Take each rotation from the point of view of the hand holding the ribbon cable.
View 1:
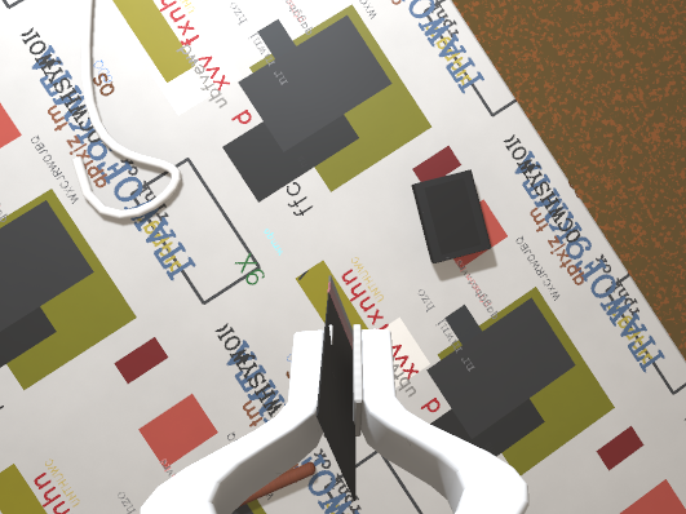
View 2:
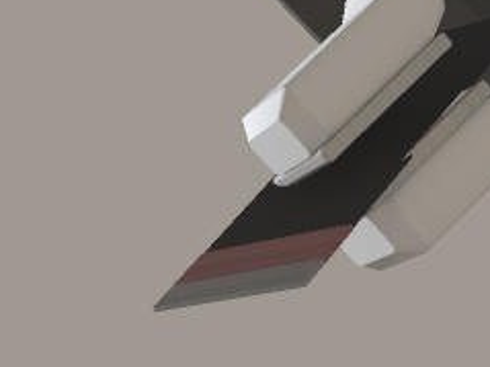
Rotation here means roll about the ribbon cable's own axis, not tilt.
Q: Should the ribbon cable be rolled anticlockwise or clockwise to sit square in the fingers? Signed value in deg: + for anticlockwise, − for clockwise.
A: -20
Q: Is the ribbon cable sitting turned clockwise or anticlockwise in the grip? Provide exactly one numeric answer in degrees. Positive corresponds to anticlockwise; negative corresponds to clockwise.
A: +20
